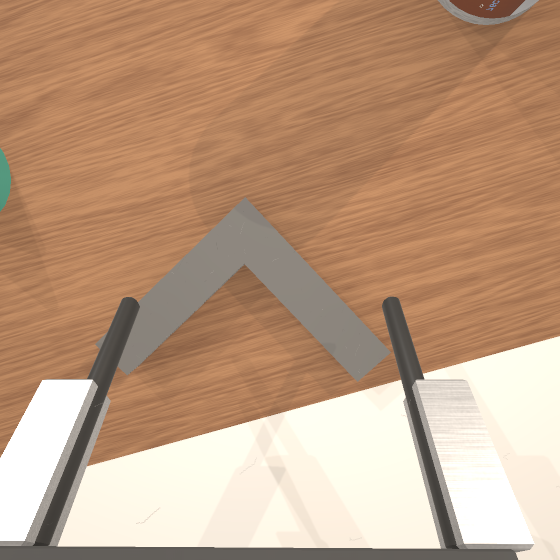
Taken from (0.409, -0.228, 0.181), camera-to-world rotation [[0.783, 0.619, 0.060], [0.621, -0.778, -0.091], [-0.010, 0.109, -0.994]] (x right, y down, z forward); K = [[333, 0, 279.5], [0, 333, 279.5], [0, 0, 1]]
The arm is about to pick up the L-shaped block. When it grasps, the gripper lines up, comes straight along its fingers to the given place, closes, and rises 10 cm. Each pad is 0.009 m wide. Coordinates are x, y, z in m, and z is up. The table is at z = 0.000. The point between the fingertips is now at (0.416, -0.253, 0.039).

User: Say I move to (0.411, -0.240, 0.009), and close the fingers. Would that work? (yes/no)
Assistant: no

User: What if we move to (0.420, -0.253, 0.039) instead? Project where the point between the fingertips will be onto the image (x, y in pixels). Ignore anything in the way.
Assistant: (266, 306)

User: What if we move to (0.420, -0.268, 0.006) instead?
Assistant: (254, 316)

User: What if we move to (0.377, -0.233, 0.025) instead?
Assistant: (222, 209)

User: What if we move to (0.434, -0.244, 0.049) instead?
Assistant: (308, 314)
